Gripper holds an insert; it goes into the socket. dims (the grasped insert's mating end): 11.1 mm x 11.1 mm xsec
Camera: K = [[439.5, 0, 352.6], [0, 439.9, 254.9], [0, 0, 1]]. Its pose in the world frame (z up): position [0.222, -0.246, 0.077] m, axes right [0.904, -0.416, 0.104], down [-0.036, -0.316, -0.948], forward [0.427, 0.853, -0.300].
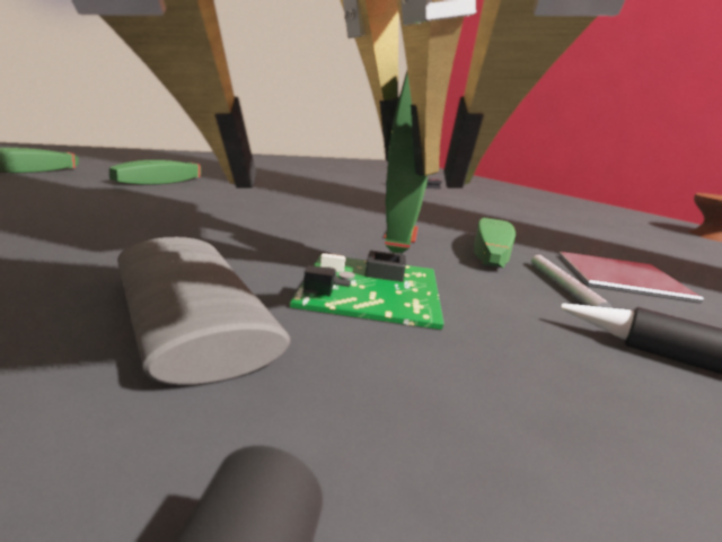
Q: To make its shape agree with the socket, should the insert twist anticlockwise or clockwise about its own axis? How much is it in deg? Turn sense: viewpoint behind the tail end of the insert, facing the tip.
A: Anticlockwise, 3°
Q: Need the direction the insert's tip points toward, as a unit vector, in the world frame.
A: [0.00, 0.00, -1.00]
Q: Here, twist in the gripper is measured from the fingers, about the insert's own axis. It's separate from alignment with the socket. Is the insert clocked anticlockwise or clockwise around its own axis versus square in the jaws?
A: Clockwise
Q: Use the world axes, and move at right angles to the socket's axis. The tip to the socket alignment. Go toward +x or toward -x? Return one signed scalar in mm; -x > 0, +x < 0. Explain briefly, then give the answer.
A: Move to the right ≈ -4.0 mm, along [0.85, -0.53, 0.00]
Move further from the camera ≈ -0.1 mm, along [0.53, 0.85, 0.00]
x: -4.0 × 0.85 + -0.1 × 0.53 = -3.5 mm
Final answer: 3.5
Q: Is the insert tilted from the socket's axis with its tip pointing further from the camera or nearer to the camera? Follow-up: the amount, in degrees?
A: 0°
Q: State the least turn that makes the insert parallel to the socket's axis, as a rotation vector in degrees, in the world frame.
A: [0, 0, 0]
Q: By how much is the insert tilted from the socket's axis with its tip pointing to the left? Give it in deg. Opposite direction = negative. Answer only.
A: 0
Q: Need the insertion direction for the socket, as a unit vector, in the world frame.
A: [0.00, 0.00, -1.00]
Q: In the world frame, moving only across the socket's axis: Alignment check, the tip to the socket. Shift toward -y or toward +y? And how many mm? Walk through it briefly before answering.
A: Move to the right ≈ -4.0 mm, along [0.85, -0.53, 0.00]
Move further from the camera ≈ -0.1 mm, along [0.53, 0.85, 0.00]
y: -4.0 × -0.53 + -0.1 × 0.85 = 2.0 mm
Final answer: +y, 2.0 mm
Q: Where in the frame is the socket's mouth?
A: (386, 257)
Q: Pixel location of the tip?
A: (396, 251)
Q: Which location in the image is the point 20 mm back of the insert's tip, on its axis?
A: (402, 208)
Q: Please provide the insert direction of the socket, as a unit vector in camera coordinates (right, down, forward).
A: [-0.10, 0.95, 0.30]
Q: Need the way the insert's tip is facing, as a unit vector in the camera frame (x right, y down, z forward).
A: [-0.10, 0.95, 0.30]
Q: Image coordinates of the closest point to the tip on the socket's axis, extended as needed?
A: (387, 250)
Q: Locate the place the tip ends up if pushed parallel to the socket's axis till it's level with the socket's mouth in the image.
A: (395, 258)
